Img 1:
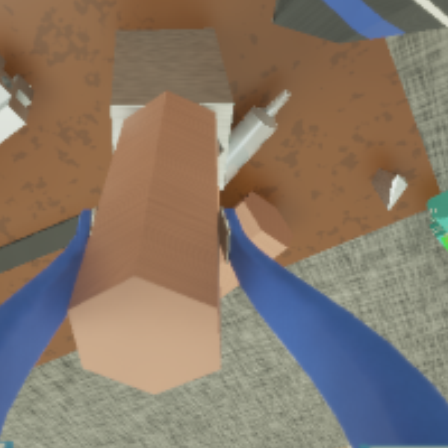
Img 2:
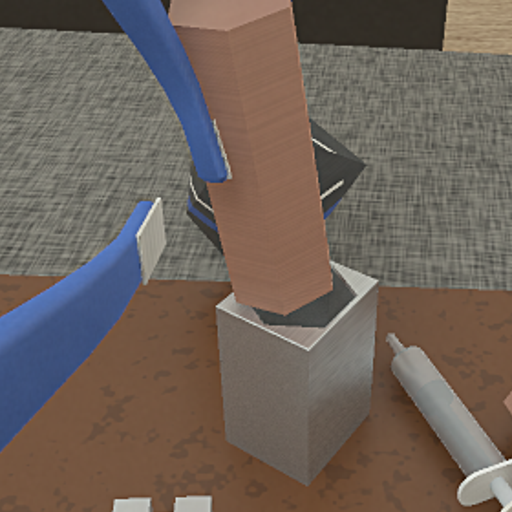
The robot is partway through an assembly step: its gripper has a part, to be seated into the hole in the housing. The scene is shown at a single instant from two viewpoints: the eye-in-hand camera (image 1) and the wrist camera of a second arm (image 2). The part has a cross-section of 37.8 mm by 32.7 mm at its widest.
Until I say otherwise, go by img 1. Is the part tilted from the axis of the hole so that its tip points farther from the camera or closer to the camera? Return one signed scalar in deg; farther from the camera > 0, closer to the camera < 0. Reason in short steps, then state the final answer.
Tip at (171, 140)
50 mm back along its center line: (161, 217)
If it were straight, that would be at (179, 230)
The difference has a component of 13.2 px closer to the camera
At about 2.58 px/mm, that's 13.2 / 2.58 = 5.1 mm
Its back end leans asin(5.1 / 50) = 6° that way, so its tip points farther from the camera
Final answer: 6
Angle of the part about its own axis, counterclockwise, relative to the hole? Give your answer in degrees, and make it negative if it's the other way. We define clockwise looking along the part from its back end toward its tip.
-23
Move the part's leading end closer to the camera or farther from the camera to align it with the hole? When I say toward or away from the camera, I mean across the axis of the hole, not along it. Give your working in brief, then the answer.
Img 1: tip at (171, 140), hole at (170, 150)
Img 2: tip at (283, 277), hole at (298, 292)
Let g be the gap along the axis, d the offset away from img 1's camera, and s the offset to the right in img 1
s ≈ 0.8 mm
In img 1 it looks -3.5 mm out along the axis: 0.55 g + 0.84 d = -3.5
In img 2 it looks 5.0 mm out along the axis: 0.77 g - 0.31 d + 0.55 s = 5.0
Solving: g = 3.4 mm, d = -6.4 mm
Final answer: farther
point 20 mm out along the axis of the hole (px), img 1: (172, 181)
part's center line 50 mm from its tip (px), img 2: (259, 154)
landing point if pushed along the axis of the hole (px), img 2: (283, 285)
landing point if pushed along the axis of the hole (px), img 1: (171, 135)
